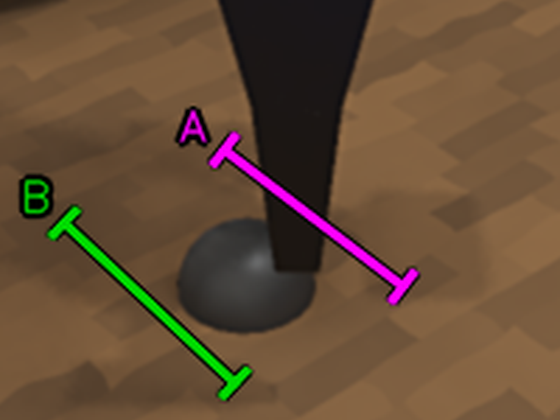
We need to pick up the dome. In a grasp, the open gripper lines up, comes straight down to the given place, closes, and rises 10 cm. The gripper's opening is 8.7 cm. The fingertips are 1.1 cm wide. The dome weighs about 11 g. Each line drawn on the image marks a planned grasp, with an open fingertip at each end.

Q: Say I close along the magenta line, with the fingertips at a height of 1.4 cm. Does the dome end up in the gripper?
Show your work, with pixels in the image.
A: Open fingertips: (224, 149) and (403, 286)
Way in: clear.
Between the pads: nothing. They close 0.5 cm to the side of it.
Answer: No.
